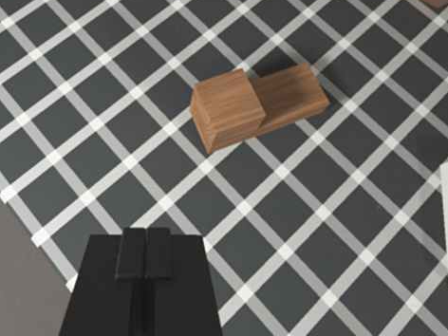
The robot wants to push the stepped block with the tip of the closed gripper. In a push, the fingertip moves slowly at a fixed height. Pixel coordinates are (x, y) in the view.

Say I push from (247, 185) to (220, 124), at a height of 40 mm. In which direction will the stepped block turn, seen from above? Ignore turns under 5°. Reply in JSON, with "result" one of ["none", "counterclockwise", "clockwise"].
{"result": "clockwise"}

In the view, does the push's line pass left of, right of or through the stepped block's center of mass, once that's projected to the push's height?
Left of it

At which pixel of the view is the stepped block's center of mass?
(246, 107)

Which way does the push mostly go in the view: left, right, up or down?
up
